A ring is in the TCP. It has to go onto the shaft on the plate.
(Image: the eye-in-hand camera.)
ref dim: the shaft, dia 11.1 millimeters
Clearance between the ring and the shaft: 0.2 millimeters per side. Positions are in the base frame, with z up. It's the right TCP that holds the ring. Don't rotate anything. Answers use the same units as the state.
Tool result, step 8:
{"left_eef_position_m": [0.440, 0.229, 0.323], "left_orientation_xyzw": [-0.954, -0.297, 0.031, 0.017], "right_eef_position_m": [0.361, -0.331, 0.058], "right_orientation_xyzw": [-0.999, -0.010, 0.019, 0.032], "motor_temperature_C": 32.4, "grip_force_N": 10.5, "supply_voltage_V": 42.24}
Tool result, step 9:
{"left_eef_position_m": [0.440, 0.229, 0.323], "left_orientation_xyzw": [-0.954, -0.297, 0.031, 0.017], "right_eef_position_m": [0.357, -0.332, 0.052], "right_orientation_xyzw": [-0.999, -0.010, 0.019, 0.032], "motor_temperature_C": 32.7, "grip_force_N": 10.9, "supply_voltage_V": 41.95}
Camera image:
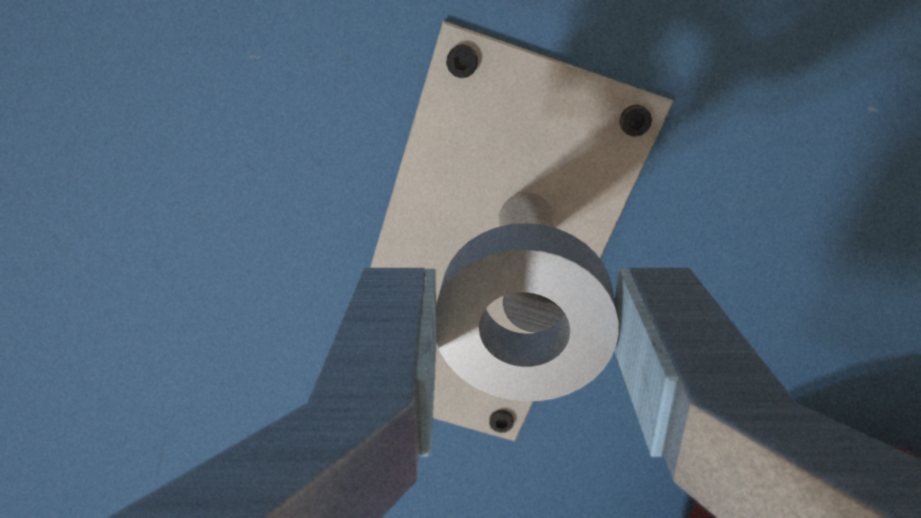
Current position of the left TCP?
[0.440, 0.229, 0.323]
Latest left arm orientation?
[-0.954, -0.297, 0.031, 0.017]
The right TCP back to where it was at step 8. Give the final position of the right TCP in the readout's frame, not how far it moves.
[0.361, -0.331, 0.058]
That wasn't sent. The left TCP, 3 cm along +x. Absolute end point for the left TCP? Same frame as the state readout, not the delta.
[0.470, 0.229, 0.323]
